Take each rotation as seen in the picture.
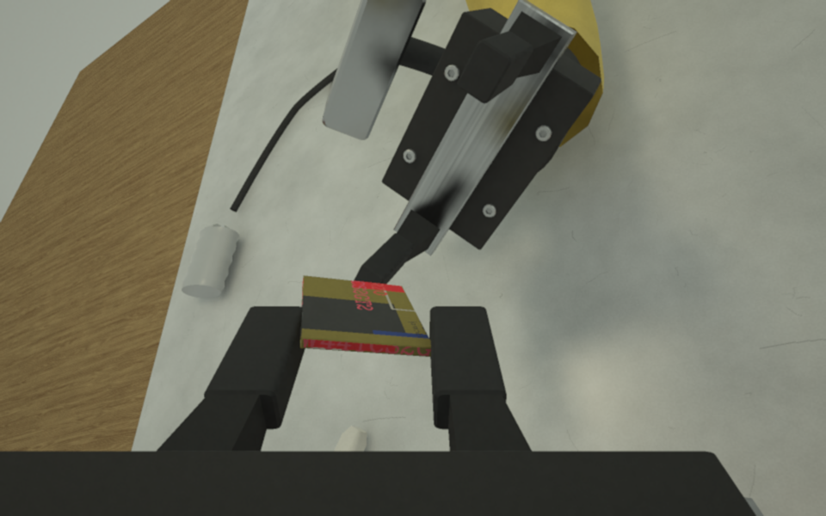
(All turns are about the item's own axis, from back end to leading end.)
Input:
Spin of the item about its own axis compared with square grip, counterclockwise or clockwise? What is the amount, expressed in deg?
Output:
11° clockwise
